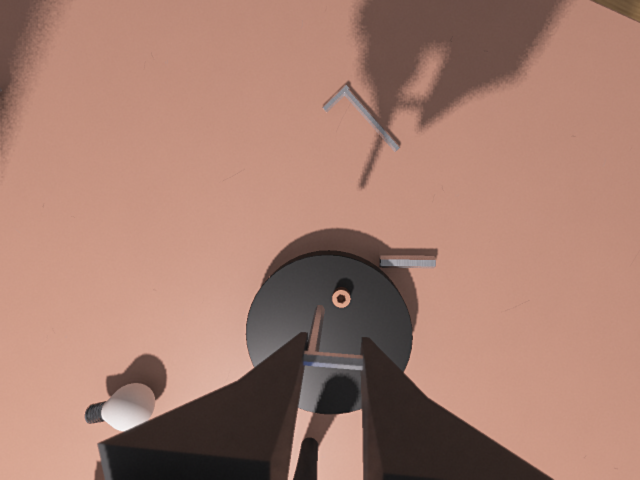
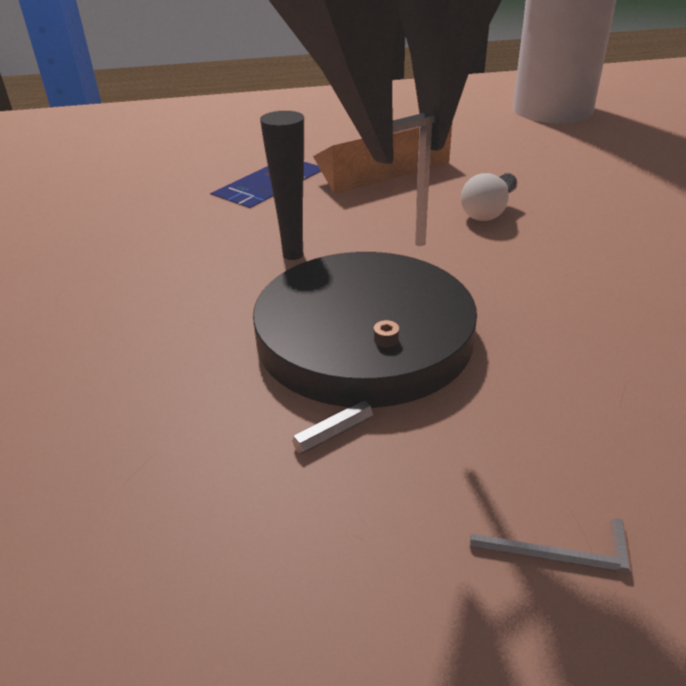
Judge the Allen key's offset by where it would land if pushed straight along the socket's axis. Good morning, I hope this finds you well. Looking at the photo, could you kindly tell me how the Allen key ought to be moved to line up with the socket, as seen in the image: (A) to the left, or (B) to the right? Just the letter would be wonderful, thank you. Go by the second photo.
A
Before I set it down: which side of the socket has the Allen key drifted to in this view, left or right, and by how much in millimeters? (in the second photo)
Right, 11.6 millimeters
